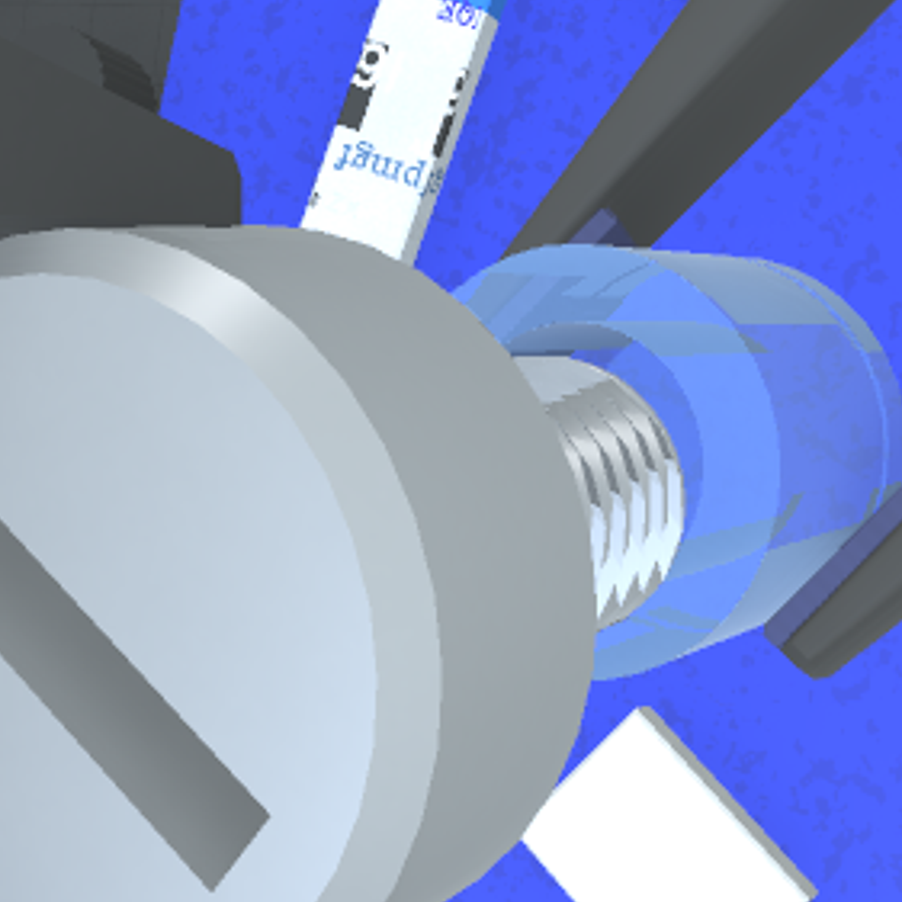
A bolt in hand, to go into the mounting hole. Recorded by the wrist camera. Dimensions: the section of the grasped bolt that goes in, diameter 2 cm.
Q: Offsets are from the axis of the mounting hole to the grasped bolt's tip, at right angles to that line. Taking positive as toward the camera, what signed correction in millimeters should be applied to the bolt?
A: -4.8 mm
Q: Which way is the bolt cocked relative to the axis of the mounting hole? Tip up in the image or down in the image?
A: up
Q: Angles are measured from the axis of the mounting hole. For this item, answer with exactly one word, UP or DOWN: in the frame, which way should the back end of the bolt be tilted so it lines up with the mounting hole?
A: UP
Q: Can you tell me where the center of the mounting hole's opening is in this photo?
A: [572, 461]
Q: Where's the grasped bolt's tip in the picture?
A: [559, 494]
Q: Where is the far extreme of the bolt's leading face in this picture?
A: [447, 511]
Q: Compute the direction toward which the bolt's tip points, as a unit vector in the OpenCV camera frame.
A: [0.45, -0.05, 0.89]
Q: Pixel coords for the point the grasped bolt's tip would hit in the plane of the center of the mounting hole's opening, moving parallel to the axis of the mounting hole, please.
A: [633, 480]
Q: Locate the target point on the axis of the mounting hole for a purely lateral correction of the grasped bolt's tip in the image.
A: [494, 473]
